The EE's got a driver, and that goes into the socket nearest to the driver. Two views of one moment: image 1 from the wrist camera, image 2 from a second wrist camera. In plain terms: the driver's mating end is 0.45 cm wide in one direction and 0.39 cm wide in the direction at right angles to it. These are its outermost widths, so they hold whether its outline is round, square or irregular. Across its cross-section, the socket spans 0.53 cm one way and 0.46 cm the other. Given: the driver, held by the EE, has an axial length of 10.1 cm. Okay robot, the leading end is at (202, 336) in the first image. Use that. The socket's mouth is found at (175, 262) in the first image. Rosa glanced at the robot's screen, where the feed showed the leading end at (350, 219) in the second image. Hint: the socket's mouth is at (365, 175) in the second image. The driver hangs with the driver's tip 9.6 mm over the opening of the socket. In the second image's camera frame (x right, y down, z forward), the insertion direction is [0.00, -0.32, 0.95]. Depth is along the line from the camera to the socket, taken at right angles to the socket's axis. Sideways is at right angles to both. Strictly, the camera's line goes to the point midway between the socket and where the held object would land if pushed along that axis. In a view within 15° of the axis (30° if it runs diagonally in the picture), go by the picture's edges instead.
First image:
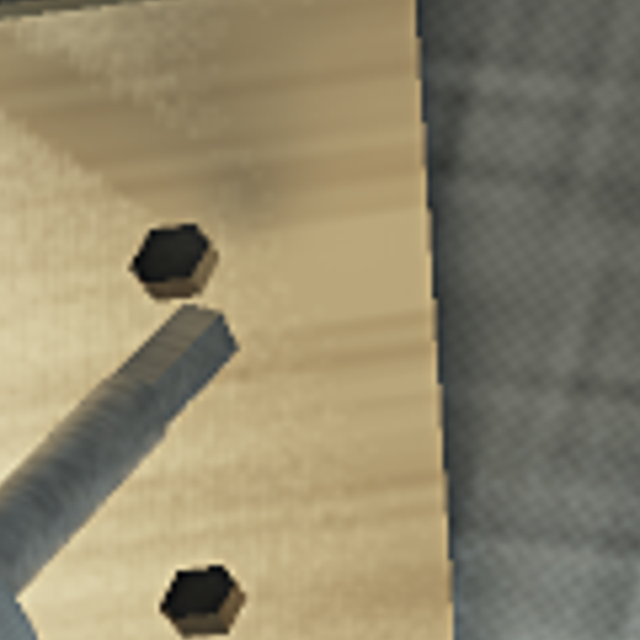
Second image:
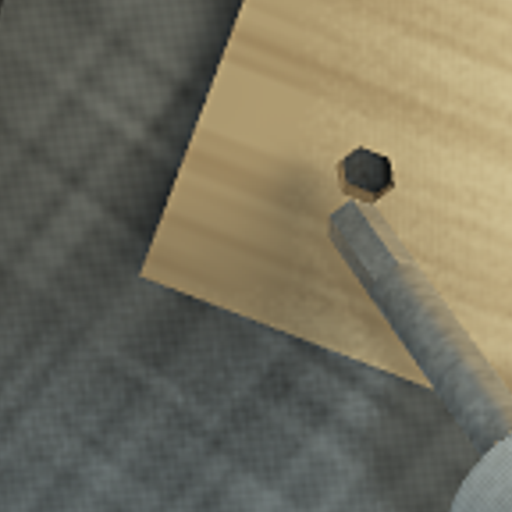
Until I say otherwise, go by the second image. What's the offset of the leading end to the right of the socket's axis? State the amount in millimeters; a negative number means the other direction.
+0.5
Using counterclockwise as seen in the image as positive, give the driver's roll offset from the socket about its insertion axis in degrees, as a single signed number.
-8
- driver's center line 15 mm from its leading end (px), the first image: (91, 452)
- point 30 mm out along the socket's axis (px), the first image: (298, 505)
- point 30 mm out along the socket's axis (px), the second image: (294, 319)
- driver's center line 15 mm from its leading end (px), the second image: (423, 322)
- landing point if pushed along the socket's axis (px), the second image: (371, 177)
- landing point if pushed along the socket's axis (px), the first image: (166, 264)
